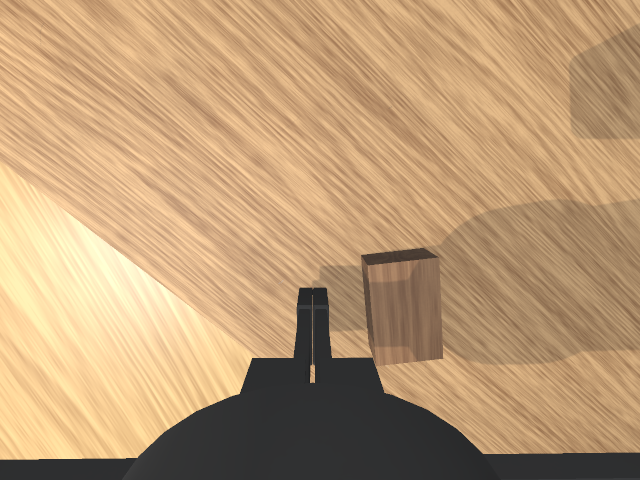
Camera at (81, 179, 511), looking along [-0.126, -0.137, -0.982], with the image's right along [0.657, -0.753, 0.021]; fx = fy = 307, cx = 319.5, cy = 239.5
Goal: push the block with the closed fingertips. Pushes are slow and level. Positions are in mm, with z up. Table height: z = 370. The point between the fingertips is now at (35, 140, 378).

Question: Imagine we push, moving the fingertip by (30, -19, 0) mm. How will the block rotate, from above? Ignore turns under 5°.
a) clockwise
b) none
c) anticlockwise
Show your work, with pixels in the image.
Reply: The push goes from (312, 314) to (388, 292).
In the image, it goes mostly right.
The center of mass is at (400, 305).
The push's line passes above the center of mass.
Pushing right, above the center of mass, turns it clockwise.
Answer: a

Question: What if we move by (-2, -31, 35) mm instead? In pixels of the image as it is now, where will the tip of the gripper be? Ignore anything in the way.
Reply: (372, 409)

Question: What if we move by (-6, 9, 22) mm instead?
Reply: (285, 334)

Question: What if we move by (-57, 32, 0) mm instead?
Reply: (182, 358)

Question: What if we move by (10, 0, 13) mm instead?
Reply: (328, 309)
